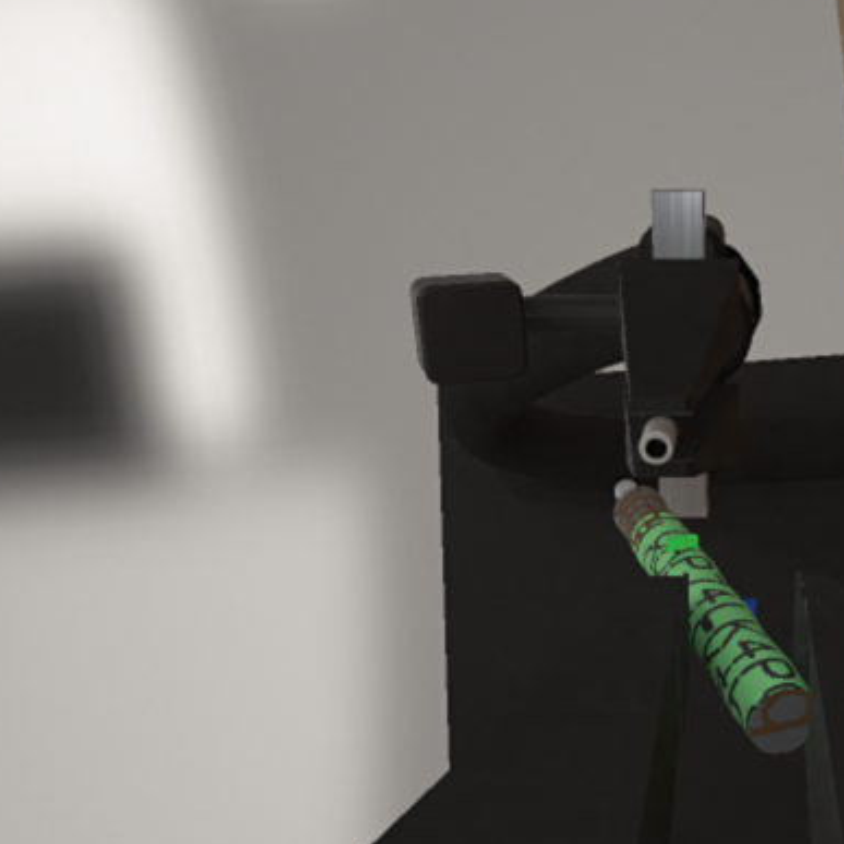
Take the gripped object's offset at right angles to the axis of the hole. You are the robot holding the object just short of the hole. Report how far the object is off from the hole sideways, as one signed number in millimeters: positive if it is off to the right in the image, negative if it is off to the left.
-3.6 mm
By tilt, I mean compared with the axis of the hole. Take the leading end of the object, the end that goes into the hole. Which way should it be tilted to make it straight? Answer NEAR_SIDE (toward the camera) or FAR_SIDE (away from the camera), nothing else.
NEAR_SIDE
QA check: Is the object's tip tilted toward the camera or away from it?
The tip is tilted 7° away from the camera.
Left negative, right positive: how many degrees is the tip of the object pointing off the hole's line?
-19°
